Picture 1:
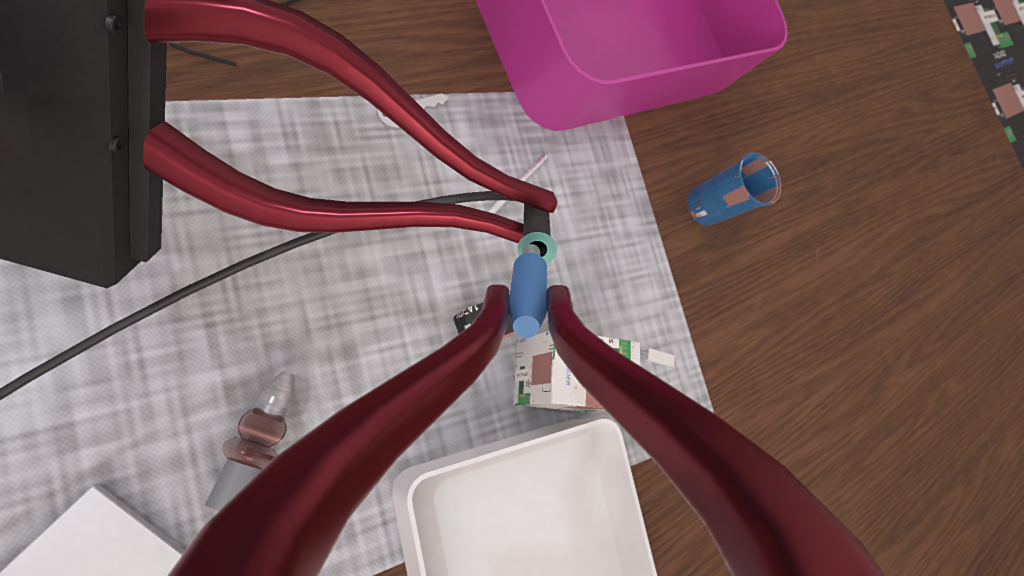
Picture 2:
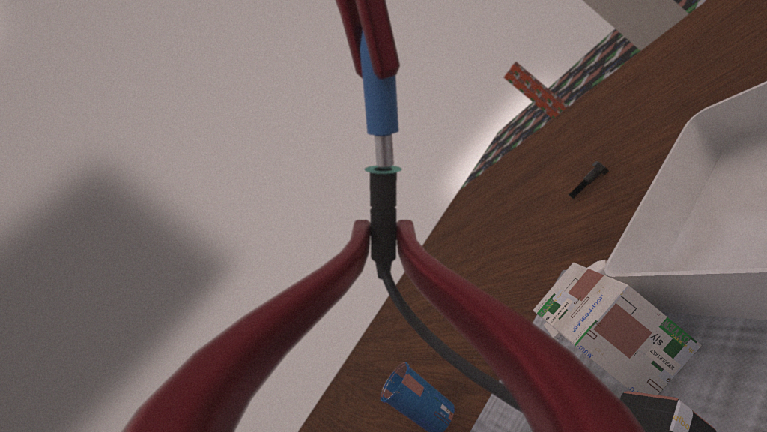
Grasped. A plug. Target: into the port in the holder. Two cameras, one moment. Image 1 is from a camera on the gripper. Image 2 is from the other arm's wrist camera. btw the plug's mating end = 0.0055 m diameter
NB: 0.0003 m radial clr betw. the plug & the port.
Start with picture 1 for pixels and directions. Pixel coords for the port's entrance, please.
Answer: (537, 249)
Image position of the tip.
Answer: (531, 251)
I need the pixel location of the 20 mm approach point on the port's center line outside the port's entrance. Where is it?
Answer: (537, 285)
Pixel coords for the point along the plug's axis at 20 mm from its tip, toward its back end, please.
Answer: (529, 283)
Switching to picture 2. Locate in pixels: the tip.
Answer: (385, 167)
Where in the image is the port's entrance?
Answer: (383, 169)
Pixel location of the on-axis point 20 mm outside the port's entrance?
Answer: (382, 104)
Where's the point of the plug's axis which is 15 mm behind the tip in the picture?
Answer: (382, 118)
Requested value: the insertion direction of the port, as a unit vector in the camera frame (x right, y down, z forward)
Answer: [0.01, 0.94, 0.33]
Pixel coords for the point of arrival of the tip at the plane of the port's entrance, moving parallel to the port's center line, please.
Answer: (385, 170)
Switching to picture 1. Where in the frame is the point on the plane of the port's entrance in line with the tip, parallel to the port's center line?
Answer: (531, 249)
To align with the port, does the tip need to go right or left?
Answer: Right
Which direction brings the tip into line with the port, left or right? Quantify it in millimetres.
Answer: 2 mm right
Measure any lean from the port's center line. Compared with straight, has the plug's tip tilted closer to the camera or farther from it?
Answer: Farther from the camera.
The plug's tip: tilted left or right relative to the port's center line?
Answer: Right
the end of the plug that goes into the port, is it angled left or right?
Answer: right
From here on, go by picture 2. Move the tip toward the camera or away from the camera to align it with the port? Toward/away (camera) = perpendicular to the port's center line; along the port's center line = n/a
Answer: Away
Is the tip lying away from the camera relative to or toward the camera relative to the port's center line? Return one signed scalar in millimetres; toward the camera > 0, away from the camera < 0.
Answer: 2
